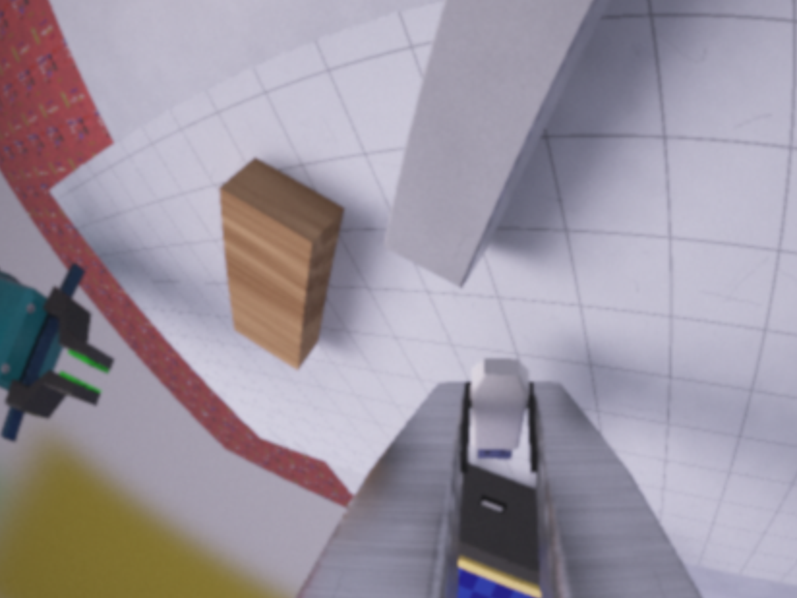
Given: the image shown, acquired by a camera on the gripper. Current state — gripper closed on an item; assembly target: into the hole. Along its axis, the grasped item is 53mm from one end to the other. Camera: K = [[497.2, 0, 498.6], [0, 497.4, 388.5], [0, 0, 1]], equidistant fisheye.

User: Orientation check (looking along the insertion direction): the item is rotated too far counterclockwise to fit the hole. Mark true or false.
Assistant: True

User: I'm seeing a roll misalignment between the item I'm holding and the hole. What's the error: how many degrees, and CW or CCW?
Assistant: 22° CCW

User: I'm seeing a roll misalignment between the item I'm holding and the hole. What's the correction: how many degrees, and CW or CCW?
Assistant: 22° CW
